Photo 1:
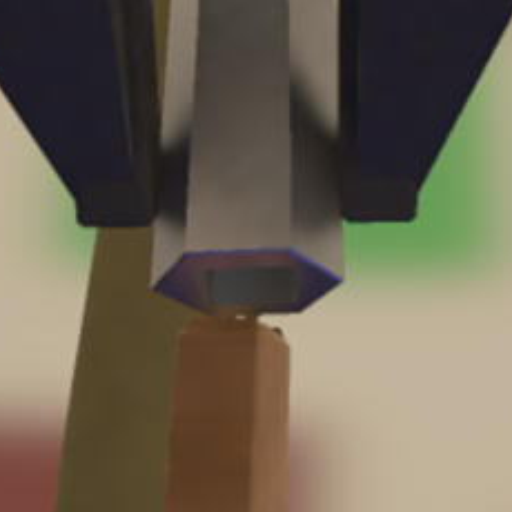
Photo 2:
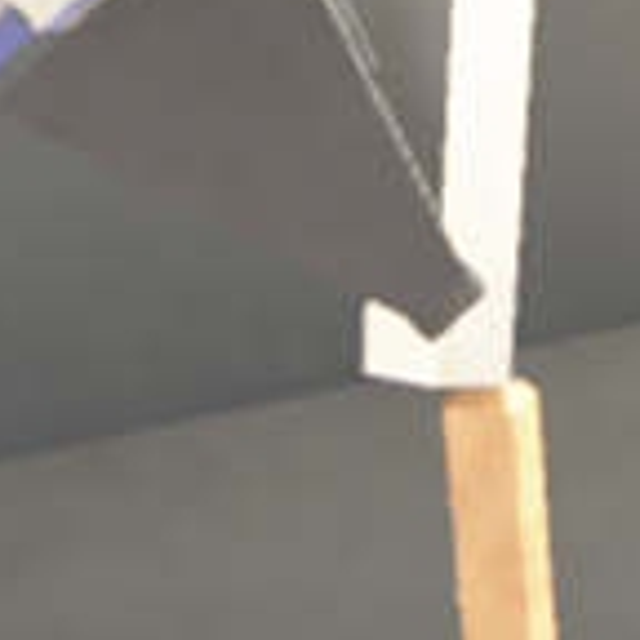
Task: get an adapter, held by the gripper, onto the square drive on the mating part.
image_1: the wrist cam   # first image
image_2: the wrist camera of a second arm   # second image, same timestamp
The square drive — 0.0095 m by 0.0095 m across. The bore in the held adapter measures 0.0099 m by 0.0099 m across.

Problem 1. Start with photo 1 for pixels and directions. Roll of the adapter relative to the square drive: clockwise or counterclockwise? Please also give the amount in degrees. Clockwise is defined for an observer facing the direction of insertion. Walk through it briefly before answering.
Across its lower end, its midline runs from (156, 290) to (339, 283)
Matched to the square drive, that would run from (164, 300) to (335, 273)
So it's rolled about 16° counterclockwise
Answer: counterclockwise, 16 degrees

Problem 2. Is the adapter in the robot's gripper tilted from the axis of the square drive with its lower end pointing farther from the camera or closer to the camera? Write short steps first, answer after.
Lower end at (247, 287)
30 mm back along its center line: (251, 49)
If it were straight, that would be at (260, 30)
The difference has a component of 17.6 px farther from the camera
At about 4.2 px/mm, that's 17.6 / 4.2 = 4.2 mm
Its upper end leans asin(4.2 / 30) = 8° that way, so its lower end points closer to the camera
Answer: closer

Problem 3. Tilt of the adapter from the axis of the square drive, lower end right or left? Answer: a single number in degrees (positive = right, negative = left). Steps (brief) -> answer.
Lower end at (247, 287)
30 mm back along its center line: (251, 49)
If it were straight, that would be at (260, 30)
The difference has a component of 7.4 px left
At about 8.65 px/mm, that's 7.4 / 8.65 = 0.9 mm
Its upper end leans asin(0.9 / 30) = 2° that way, so its lower end points right
Answer: 2

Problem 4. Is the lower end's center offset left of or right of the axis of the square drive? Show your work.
Lower end at (247, 287), square drive at (236, 323)
Gap along the axis ≈ 2.5 mm
Pushed straight on, it lands at (246, 310)
Its miss has a component of 9.7 px right
Scale that way ≈ 9.64 px/mm
Offset = 9.7 / 9.64 = 1.0 mm
Answer: right

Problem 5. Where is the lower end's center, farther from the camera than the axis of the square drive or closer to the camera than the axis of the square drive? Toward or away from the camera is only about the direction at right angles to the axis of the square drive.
closer
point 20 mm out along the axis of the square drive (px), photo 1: (245, 151)
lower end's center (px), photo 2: (438, 372)
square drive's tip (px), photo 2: (488, 386)
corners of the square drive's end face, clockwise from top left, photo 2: (449, 393), (468, 378), (527, 379), (509, 394)
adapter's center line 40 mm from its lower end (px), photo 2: (455, 39)
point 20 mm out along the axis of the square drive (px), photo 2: (475, 226)
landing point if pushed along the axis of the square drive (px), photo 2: (440, 392)

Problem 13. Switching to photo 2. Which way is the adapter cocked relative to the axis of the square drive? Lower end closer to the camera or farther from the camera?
closer

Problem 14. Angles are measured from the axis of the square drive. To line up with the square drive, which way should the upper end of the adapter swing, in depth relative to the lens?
Toward the lens
